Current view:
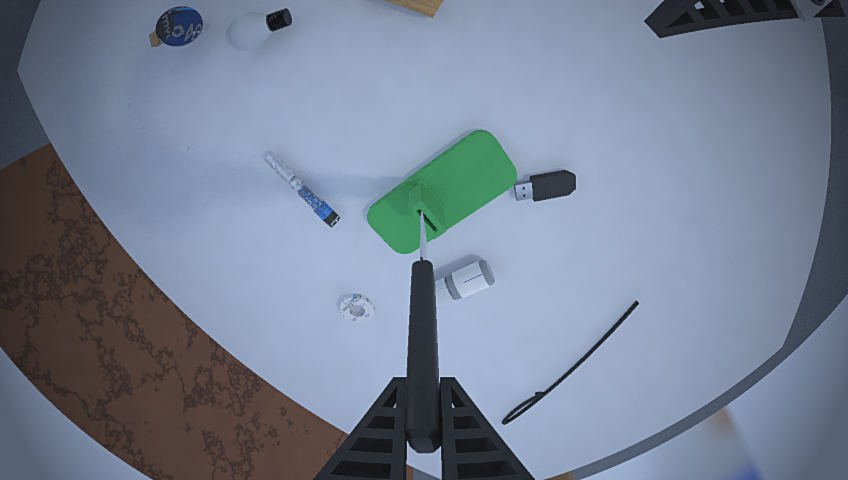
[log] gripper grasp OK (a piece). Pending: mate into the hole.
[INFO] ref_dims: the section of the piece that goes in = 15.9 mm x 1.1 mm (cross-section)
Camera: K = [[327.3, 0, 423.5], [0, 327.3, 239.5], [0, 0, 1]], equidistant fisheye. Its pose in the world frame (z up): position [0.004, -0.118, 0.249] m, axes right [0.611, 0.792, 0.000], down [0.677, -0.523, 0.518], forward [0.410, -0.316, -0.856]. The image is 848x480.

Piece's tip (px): [423, 222]
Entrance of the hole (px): [427, 221]
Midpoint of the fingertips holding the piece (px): [423, 383]
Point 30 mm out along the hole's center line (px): [427, 249]
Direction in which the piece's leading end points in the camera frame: [0.00, -0.52, 0.86]
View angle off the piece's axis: 28°
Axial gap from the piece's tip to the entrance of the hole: 9.0 mm
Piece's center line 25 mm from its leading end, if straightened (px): [423, 246]
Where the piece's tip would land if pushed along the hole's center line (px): [423, 215]
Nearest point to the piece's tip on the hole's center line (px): [427, 228]
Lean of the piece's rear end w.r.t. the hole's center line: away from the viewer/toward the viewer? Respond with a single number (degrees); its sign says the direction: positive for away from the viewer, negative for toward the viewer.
0
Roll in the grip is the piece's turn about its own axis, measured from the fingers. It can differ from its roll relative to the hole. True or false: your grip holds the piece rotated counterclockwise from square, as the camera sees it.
True
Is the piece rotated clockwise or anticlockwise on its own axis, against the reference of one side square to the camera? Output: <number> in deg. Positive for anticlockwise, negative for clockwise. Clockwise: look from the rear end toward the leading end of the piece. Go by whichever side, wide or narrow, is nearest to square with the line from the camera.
7
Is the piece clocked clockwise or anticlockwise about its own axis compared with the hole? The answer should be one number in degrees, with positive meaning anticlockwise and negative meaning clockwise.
-30
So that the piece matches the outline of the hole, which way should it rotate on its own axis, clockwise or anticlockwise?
Anticlockwise
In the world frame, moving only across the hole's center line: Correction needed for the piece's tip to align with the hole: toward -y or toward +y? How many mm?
0.7 mm -y
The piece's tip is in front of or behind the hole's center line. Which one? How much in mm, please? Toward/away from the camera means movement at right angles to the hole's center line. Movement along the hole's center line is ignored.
3.9 mm in front
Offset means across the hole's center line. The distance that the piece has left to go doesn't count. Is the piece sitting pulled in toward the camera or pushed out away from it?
Pulled in toward the camera, 3.9 mm.
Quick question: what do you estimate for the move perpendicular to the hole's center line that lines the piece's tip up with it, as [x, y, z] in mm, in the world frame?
[4.4, -0.7, 0.0]
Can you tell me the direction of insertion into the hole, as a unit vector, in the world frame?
[0.00, 0.00, -1.00]
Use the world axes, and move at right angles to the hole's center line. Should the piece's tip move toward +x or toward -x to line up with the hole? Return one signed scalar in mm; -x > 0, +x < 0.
-4.4
